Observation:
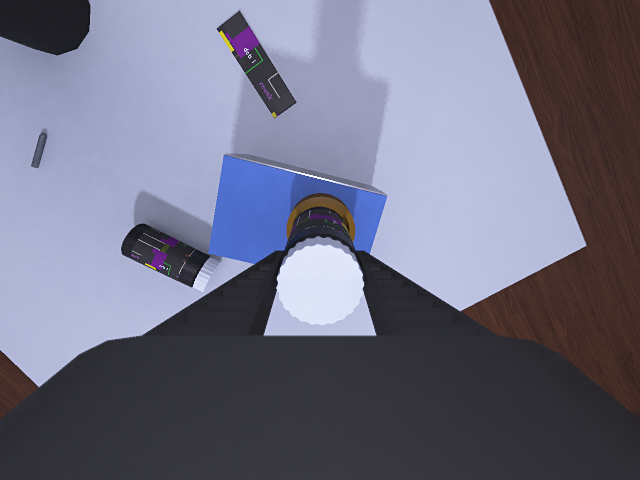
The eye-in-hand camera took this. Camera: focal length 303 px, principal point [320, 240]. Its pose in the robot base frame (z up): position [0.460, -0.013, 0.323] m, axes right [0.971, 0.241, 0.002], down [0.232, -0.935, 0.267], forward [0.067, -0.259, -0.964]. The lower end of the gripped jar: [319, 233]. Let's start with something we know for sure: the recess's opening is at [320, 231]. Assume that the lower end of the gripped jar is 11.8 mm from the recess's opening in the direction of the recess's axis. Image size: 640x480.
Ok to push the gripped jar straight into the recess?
No. Move the gripped jar 2 mm toward the bottom of the picture. Then slide it straight in.
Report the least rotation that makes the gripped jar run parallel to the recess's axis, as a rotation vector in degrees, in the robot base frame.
[0, 0, 0]
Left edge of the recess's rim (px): [292, 231]
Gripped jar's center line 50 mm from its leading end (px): [319, 255]
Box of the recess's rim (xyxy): [292, 202, 349, 258]
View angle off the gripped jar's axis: 14°
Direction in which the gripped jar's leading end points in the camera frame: [-0.01, -0.27, 0.96]
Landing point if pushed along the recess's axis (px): [319, 229]
